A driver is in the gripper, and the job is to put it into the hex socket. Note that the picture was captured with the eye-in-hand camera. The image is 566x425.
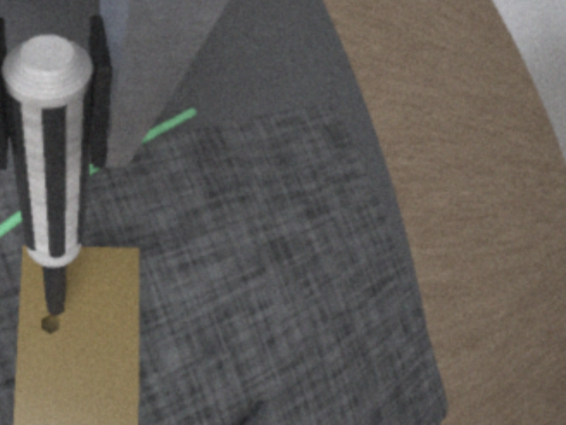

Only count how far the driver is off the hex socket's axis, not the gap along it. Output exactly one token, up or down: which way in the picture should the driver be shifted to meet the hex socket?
down
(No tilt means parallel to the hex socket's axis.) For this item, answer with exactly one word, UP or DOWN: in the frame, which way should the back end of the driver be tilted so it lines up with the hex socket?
DOWN
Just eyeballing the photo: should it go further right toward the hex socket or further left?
It should go further left.
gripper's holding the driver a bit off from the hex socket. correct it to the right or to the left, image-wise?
to the left
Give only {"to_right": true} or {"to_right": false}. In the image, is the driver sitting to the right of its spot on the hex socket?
{"to_right": true}
